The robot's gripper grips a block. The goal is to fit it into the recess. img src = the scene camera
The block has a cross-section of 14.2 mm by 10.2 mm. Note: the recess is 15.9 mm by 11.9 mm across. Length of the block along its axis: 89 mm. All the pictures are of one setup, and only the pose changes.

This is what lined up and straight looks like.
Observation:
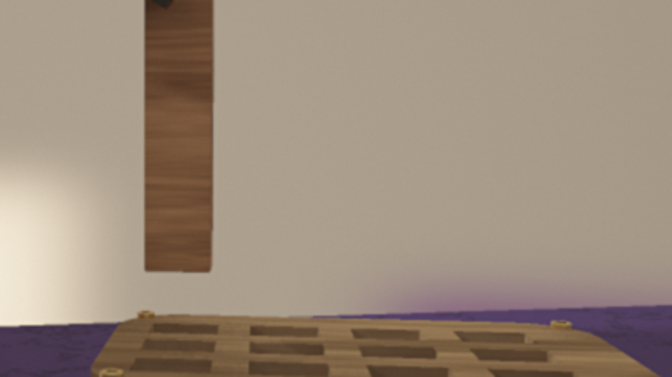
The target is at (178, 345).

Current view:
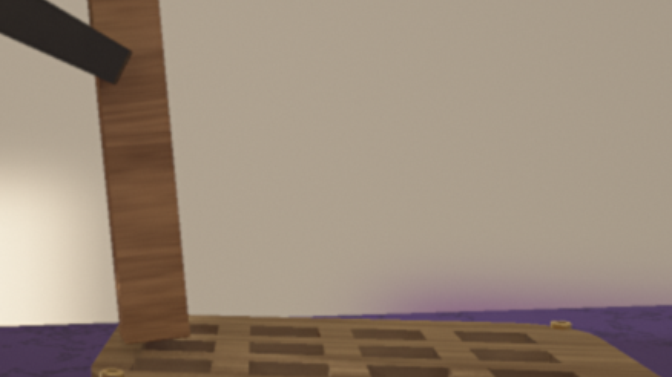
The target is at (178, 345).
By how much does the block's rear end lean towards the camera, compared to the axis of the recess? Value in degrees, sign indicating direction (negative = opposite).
1
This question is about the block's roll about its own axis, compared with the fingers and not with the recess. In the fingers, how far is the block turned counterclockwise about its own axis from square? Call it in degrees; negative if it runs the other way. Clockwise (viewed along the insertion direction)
13
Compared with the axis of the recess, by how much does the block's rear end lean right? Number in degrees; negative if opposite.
-5
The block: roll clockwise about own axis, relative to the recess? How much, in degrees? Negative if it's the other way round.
-14
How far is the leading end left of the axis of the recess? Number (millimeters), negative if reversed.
5.3

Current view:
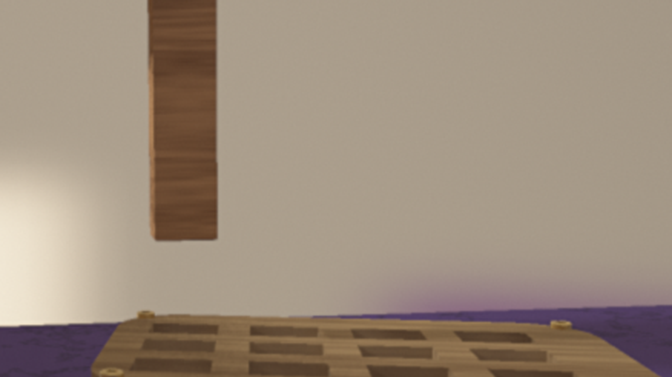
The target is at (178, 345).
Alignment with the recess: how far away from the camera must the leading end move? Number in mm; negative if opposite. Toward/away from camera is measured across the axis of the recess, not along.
-12.7
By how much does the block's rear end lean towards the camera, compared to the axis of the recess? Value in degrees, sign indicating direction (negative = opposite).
2
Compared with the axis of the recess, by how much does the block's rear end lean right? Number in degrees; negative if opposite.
-1
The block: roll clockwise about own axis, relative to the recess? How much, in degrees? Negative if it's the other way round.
-11
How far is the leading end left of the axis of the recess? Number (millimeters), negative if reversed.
-0.9

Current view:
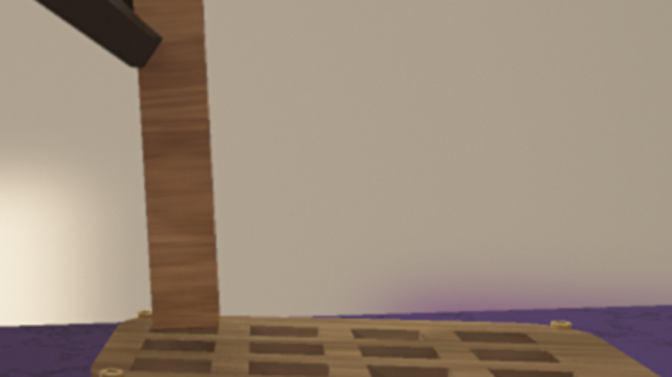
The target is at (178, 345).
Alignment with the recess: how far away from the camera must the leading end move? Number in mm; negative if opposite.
0.3
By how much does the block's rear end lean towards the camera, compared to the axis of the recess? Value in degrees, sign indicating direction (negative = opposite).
0
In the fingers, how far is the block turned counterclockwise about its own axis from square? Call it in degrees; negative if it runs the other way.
25
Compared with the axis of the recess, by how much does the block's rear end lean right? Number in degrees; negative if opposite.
-3
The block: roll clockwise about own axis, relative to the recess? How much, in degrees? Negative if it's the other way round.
0
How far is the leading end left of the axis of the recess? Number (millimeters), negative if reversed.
-1.9

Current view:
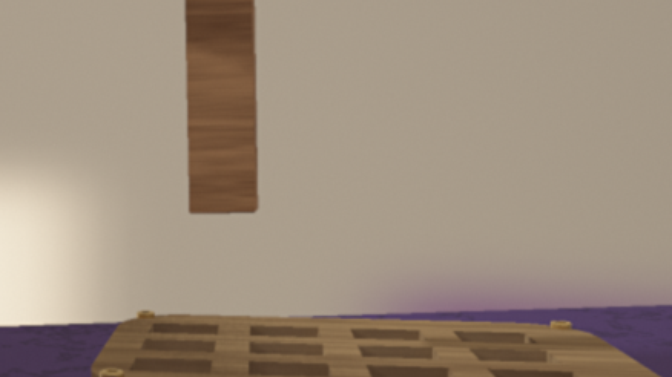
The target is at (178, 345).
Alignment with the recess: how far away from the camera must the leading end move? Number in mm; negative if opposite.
-3.4
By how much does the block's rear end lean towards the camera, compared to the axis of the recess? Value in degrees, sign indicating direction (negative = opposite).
-1
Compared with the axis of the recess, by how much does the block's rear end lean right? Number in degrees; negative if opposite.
-1
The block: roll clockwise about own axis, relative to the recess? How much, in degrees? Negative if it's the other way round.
3
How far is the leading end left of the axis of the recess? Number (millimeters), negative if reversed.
-9.8

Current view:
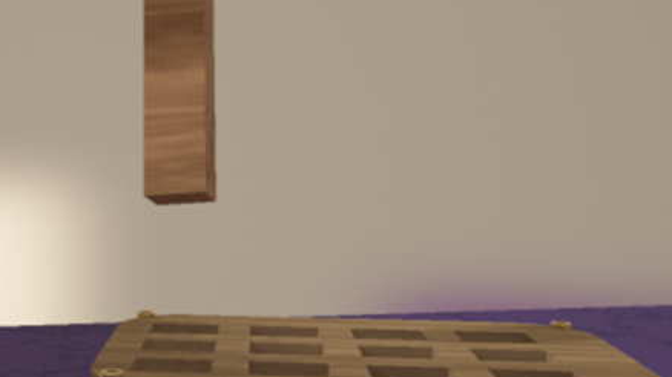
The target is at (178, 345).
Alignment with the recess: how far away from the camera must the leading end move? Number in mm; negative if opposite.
-8.3
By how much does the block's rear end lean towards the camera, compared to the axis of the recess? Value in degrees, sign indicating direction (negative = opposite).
-17
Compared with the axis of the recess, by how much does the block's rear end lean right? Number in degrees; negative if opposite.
-1
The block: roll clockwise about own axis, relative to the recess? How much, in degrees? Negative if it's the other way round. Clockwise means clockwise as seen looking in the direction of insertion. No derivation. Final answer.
11
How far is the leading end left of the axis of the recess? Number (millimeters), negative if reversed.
-0.2

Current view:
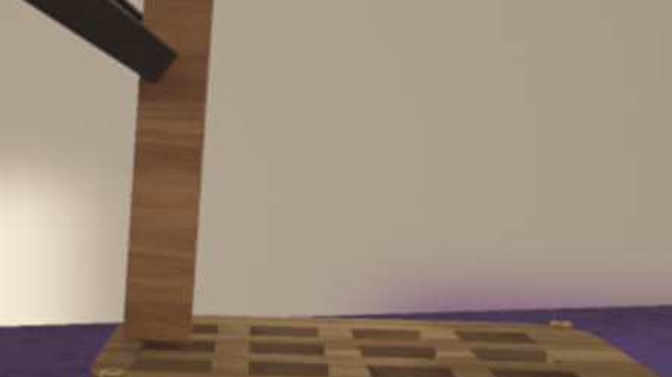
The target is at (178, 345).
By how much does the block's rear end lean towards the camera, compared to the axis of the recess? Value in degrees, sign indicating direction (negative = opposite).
-2
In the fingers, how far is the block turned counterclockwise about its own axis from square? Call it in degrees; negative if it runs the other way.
8
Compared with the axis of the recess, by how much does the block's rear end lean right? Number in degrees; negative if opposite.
4
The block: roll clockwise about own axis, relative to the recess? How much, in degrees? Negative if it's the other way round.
0
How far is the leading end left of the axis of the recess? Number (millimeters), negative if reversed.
4.7

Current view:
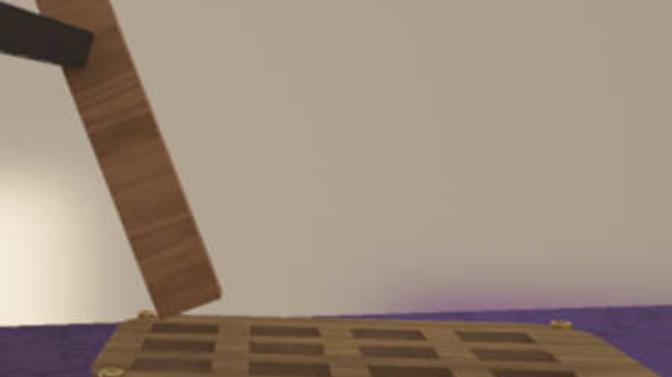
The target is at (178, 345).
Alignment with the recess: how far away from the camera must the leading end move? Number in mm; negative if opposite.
2.4
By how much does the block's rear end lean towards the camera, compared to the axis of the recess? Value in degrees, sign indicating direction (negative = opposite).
-1
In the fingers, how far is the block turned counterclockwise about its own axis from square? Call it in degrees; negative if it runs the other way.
0
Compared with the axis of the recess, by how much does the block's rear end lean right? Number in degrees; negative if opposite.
-21
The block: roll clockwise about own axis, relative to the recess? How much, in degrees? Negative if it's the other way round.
-2
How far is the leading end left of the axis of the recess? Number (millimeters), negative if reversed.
-2.8
